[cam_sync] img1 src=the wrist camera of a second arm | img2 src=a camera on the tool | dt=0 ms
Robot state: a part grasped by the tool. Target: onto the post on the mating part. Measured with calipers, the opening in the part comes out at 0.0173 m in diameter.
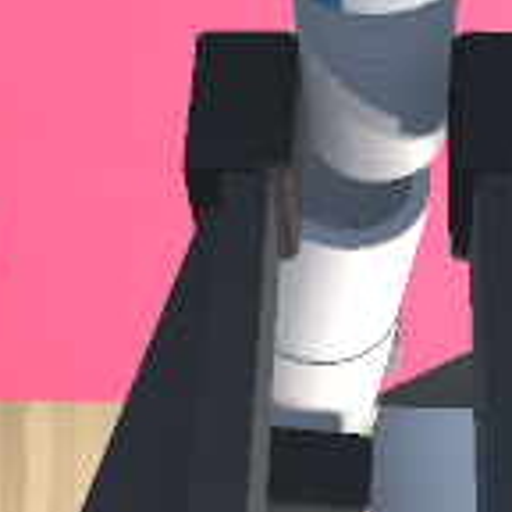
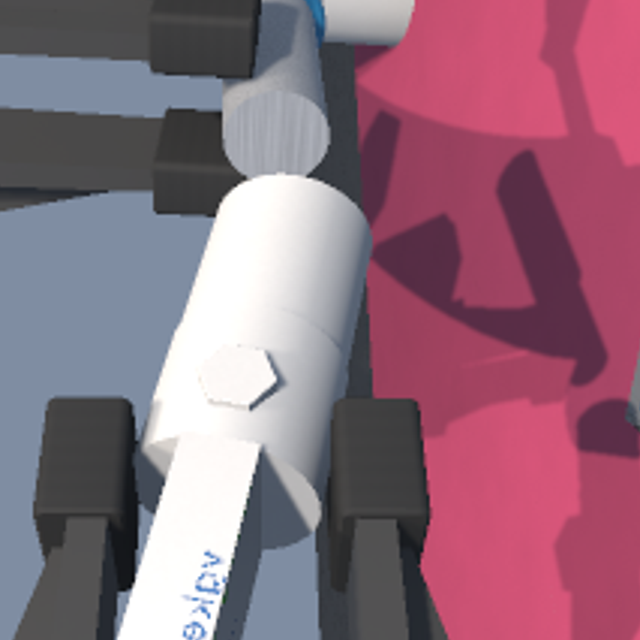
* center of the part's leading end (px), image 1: (342, 172)
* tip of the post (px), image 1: (376, 114)
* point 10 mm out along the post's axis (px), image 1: (377, 155)
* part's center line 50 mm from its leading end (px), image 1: (295, 389)
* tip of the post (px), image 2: (276, 138)
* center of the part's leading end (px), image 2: (294, 233)
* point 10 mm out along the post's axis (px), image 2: (279, 174)
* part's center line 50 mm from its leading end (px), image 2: (213, 534)
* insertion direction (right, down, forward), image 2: [-0.02, -0.64, 0.77]
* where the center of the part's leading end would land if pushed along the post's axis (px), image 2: (287, 163)
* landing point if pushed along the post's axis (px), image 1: (338, 98)
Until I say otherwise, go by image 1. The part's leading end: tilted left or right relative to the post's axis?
right
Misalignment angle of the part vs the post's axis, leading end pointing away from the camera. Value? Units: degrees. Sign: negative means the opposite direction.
13
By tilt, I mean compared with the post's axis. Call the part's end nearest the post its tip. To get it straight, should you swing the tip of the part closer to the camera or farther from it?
closer
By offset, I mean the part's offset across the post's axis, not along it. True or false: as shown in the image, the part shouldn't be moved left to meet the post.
True
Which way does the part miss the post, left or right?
left
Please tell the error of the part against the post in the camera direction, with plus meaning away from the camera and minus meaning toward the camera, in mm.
+2 mm
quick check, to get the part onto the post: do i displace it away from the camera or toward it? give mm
toward the camera, 2 mm
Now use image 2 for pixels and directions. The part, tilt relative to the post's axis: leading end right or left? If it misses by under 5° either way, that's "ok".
right
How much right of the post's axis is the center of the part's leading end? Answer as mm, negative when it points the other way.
1
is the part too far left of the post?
no
